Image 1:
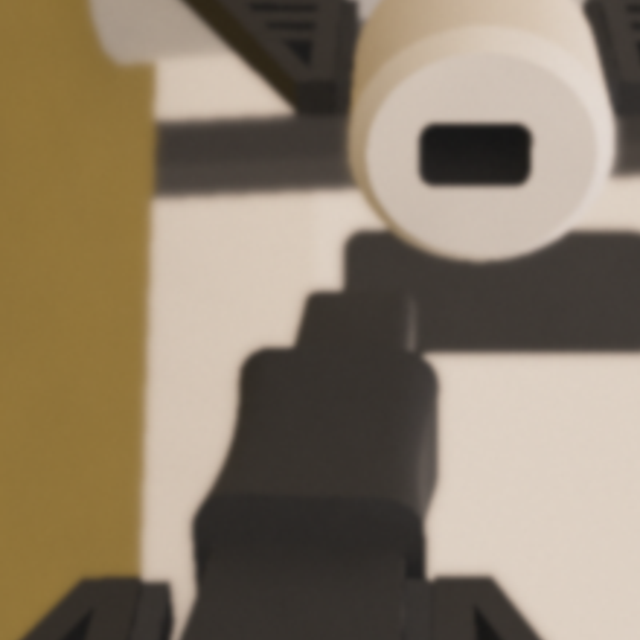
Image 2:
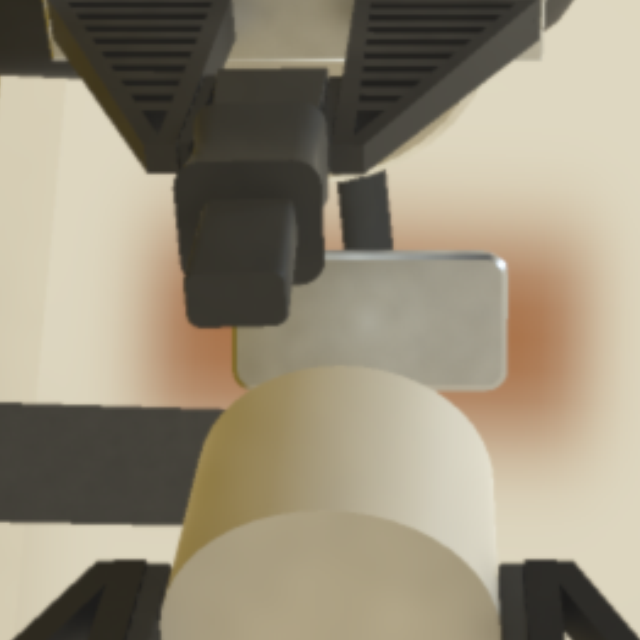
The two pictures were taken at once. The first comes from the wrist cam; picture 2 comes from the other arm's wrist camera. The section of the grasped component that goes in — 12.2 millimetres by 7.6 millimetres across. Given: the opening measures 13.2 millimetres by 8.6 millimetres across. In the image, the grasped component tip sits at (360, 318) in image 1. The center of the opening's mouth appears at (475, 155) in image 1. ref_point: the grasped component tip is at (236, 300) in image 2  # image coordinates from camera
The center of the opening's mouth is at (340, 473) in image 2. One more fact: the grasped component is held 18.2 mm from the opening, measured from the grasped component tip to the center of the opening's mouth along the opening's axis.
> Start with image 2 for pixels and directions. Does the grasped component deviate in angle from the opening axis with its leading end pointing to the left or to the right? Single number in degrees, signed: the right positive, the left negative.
2

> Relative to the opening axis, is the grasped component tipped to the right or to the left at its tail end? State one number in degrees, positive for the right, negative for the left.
-2

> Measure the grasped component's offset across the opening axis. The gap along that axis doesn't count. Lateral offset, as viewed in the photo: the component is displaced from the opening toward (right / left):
Left

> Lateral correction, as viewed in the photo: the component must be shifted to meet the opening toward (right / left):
Right
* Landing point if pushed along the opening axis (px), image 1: (365, 232)

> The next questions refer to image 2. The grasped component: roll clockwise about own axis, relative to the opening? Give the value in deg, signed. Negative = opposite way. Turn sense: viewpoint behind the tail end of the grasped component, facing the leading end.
0

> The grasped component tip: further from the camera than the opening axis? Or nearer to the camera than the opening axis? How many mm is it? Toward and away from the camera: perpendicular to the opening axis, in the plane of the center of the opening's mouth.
7.8 mm nearer

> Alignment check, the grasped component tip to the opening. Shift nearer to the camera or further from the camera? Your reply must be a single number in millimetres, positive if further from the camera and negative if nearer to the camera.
7.8
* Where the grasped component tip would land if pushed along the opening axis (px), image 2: (211, 395)
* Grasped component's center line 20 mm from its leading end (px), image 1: (341, 420)
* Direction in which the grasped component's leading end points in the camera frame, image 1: [0.05, -0.40, 0.92]
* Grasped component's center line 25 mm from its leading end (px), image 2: (252, 214)

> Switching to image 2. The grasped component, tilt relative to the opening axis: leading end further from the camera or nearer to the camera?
Nearer

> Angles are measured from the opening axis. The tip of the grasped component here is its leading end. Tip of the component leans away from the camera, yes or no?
No
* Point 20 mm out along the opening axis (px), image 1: (481, 246)
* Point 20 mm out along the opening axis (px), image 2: (351, 365)

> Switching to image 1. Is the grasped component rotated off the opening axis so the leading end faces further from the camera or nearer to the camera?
Further

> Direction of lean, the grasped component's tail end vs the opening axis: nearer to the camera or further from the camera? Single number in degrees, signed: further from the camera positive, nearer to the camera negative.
-5
